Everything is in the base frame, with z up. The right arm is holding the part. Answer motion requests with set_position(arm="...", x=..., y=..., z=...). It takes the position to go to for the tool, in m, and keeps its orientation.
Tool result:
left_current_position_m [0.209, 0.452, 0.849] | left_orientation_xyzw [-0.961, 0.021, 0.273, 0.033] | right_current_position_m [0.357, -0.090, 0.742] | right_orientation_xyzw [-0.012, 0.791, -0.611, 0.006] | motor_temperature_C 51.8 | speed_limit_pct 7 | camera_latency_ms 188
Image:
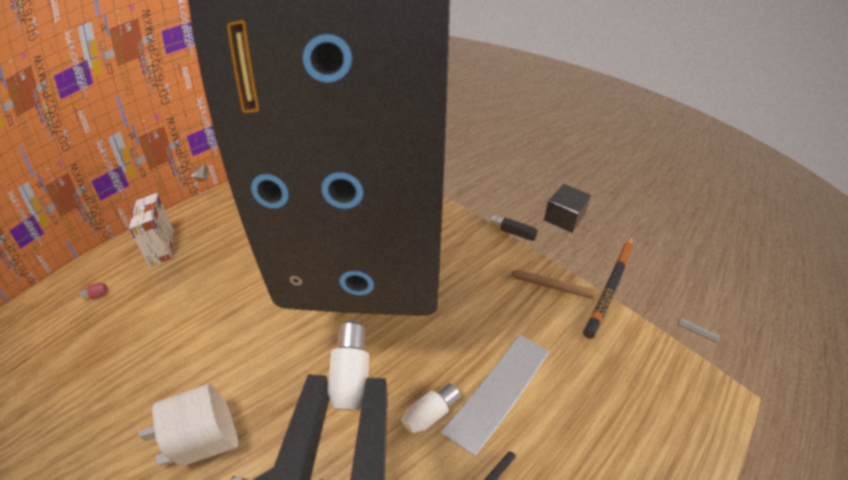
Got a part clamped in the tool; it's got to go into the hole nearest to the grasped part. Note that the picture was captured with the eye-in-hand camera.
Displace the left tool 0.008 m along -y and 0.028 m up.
set_position(arm="left", x=0.209, y=0.444, z=0.877)
